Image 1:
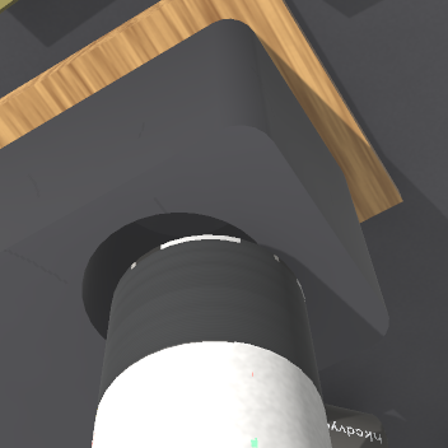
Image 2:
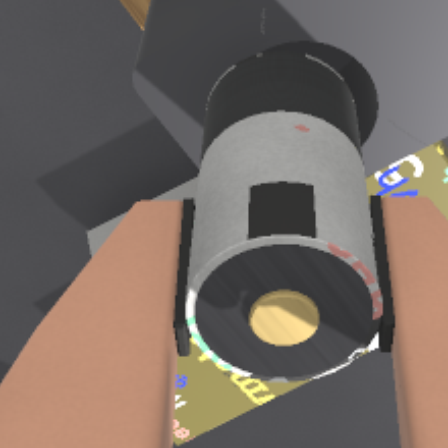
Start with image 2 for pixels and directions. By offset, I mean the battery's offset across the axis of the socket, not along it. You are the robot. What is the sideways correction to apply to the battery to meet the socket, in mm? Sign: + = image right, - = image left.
+3.9 mm

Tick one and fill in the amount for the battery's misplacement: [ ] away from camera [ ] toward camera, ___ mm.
Toward camera, 0.6 mm
